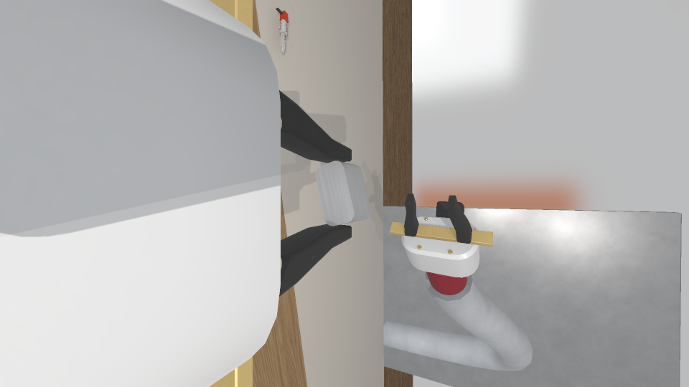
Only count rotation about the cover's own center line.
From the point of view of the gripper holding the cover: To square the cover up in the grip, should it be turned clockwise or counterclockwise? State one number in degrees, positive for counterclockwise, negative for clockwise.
-14.8

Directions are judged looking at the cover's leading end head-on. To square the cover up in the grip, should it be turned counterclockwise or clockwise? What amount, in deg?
Counterclockwise, 14.8°

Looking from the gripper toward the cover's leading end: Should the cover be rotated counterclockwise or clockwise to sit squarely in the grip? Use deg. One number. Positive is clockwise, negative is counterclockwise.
14.8

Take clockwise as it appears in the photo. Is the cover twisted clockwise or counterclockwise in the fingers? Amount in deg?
Counterclockwise, 14.8°
